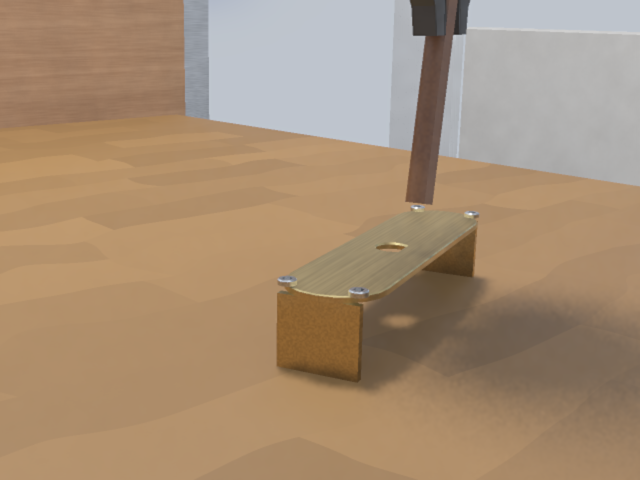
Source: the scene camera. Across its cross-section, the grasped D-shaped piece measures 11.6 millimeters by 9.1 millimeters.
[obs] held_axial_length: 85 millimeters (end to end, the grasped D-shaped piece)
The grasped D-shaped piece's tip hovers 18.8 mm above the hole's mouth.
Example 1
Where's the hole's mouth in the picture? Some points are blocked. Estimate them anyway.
(392, 247)

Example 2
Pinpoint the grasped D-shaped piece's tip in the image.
(420, 203)

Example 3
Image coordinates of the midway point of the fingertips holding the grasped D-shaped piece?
(440, 35)

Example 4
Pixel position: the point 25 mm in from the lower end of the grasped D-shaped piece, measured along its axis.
(428, 138)

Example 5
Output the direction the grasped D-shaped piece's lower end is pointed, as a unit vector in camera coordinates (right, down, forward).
[-0.12, 0.99, 0.05]

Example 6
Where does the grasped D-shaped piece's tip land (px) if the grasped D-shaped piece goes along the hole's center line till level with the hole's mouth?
(417, 251)

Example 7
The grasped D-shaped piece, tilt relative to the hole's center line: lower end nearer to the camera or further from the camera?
nearer

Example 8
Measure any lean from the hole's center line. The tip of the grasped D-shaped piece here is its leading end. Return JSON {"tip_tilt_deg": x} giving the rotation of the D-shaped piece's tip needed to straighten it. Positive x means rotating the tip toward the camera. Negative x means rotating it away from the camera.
{"tip_tilt_deg": -12}

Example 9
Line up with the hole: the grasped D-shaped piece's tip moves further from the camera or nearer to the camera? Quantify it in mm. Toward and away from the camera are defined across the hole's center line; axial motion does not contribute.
4.3 mm further

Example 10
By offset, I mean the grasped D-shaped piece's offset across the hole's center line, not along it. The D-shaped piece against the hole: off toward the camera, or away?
toward the camera

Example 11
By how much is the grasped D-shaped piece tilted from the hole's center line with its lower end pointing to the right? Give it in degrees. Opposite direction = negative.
-4
